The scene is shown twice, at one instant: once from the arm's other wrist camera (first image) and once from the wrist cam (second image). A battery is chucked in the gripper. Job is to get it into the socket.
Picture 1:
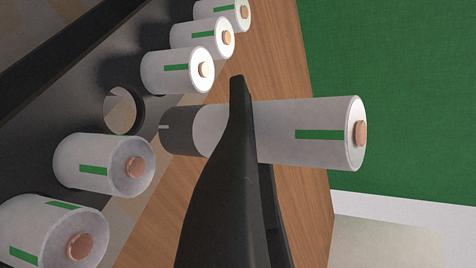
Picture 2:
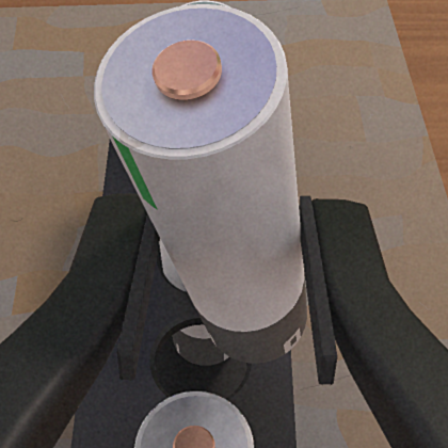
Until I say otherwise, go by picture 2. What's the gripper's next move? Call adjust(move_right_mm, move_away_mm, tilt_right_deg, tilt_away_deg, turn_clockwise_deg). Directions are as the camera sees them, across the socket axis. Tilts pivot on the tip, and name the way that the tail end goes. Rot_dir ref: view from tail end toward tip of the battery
adjust(-10.3, -0.8, 8, 7, 0)
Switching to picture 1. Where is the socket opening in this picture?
[125, 110]
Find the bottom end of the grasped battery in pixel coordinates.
[177, 130]
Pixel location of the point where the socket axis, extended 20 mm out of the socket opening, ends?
[166, 111]
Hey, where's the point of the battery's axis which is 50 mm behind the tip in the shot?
[300, 132]
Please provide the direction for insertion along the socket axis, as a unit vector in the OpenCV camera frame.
[-0.89, -0.04, 0.45]
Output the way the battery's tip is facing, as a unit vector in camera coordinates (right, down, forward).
[-0.79, -0.02, 0.61]
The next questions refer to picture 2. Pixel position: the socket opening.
[200, 358]
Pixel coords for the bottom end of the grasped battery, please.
[256, 313]
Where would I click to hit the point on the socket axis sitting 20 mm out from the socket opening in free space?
[198, 313]
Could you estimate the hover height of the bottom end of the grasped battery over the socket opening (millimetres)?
19.0 mm
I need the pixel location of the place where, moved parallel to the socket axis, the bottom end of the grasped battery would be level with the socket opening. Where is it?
[251, 355]
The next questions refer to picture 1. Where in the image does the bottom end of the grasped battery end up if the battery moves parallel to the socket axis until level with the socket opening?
[140, 129]
